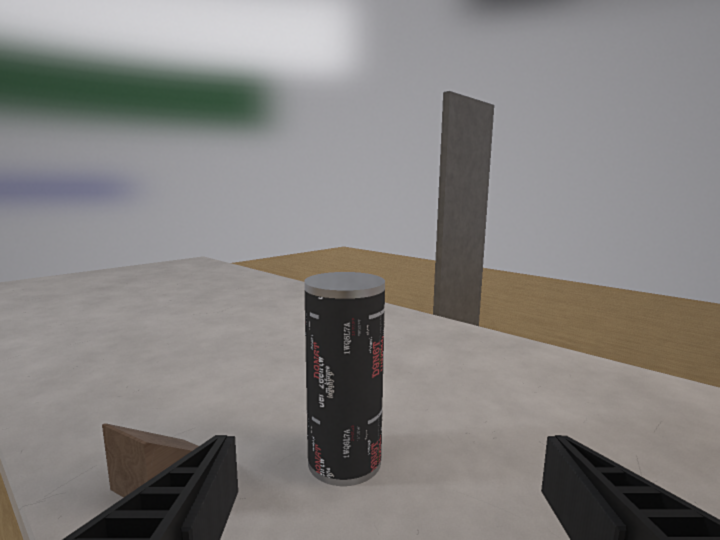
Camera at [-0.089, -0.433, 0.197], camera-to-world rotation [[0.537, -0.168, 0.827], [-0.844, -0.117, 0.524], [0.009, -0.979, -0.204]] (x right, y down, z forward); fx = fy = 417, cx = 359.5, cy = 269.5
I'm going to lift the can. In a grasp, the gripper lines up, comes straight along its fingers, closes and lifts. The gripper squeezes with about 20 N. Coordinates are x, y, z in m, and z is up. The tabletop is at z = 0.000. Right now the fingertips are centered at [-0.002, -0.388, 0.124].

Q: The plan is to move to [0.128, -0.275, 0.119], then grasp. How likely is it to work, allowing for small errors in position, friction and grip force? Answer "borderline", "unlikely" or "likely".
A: likely

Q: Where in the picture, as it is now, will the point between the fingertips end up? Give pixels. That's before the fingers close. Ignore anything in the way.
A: [334, 301]

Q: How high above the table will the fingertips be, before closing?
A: 0.119 m

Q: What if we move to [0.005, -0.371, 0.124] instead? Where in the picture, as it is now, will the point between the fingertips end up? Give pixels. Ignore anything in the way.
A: [352, 429]

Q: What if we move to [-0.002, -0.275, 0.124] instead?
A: [144, 362]
